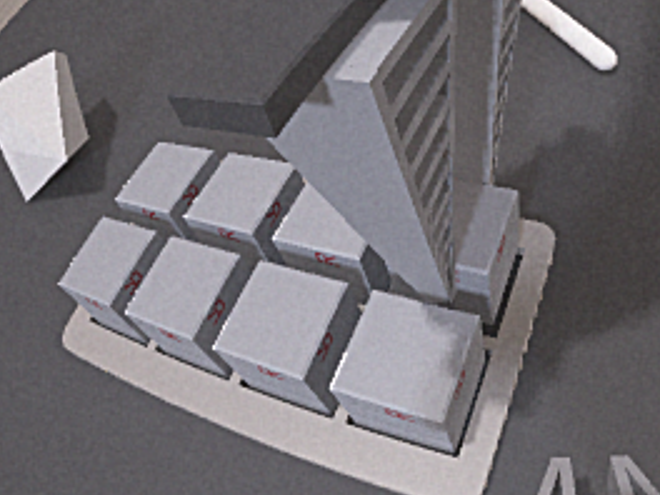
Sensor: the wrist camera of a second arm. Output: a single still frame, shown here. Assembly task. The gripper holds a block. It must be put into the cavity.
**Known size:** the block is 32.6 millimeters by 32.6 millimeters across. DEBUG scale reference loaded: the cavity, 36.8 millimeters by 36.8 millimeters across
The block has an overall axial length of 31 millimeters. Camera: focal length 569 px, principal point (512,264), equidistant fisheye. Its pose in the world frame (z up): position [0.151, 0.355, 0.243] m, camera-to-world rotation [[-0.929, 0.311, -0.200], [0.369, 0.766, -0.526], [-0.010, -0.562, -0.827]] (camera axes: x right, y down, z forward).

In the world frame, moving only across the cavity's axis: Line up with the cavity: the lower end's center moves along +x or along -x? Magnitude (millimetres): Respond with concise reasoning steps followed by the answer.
Move right ≈ -0.4 mm, along [-0.98, 0.19, 0.00]
Move farther from the camera ≈ -1.6 mm, along [-0.19, -0.98, 0.00]
x: -0.4 × -0.98 + -1.6 × -0.19 = 0.7 mm
Answer: +x, 0.7 mm
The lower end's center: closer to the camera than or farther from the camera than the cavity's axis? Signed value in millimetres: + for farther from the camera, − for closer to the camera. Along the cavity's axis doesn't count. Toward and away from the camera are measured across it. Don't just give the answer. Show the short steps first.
Lower end at (460,274), cavity at (459,279)
Gap along the axis ≈ 0.2 mm
Pushed straight in, it lands at (460,275)
Its miss has a component of 3.9 px farther from the camera
Scale that way ≈ 2.44 px/mm
Offset = 3.9 / 2.44 = 1.6 mm
Answer: +1.6
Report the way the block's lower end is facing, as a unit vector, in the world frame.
[0.00, 0.00, -1.00]
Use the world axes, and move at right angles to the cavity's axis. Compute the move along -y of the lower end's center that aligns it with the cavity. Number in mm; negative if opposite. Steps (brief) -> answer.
Move right ≈ -0.4 mm, along [-0.98, 0.19, 0.00]
Move farther from the camera ≈ -1.6 mm, along [-0.19, -0.98, 0.00]
y: -0.4 × 0.19 + -1.6 × -0.98 = 1.5 mm
Answer: -1.5
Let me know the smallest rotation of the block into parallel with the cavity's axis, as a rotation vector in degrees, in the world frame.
[0, 0, 0]
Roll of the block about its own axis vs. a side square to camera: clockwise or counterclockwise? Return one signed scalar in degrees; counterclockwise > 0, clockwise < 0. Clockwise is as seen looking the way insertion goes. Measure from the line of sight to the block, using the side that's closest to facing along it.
-26
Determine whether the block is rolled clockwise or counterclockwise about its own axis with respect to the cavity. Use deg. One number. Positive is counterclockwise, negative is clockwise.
0
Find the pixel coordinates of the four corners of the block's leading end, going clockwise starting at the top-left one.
(433,231), (515,249), (490,323), (403,302)
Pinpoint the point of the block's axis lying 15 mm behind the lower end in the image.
(456,249)
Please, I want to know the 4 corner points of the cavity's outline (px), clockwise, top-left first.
(428,227), (525,248), (496,338), (390,312)
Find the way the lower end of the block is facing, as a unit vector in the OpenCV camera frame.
[0.01, 0.57, 0.82]
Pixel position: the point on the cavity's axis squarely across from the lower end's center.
(459,279)
